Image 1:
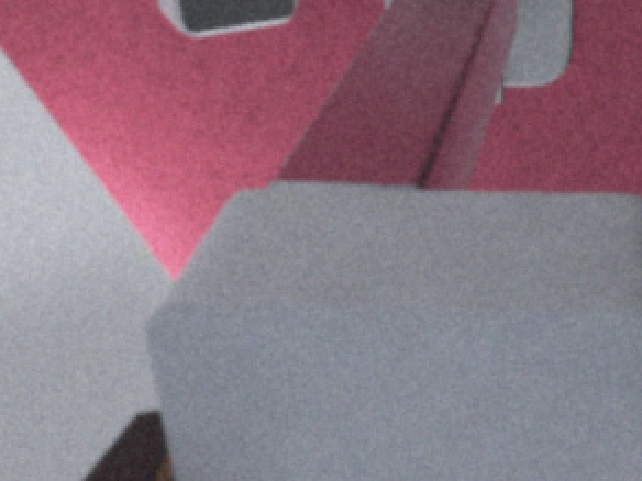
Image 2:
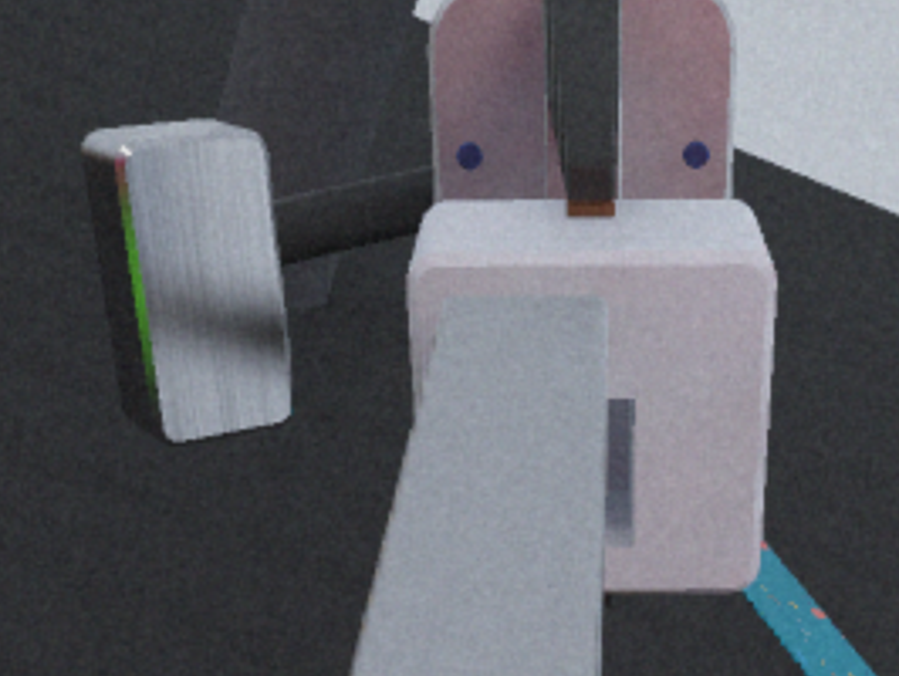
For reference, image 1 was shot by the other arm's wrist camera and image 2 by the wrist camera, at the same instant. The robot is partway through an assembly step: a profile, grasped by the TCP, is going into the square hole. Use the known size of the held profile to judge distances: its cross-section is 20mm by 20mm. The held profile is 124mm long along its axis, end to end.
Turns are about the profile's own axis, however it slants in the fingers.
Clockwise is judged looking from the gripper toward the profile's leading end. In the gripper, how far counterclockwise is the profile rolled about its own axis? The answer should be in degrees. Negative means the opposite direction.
0

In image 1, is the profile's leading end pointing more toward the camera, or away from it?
Toward
